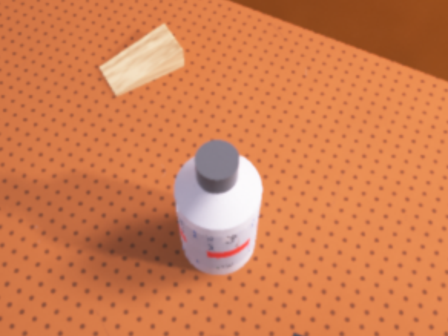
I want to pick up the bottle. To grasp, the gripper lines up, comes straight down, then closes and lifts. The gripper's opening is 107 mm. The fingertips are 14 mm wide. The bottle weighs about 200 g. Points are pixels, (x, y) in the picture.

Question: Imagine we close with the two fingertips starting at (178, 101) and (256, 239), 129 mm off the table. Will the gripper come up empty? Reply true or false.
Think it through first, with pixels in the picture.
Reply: Way in: clear.
The fingers overlap it by 4 mm from their tips.
Width at the pads: 27 mm
Once gripped, the pads press on it head-on.
Weight: about 200 g
Center of mass: (218, 211), 3 mm horizontally from the middle of where it's gripped
The pads can hold that.
Answer: false
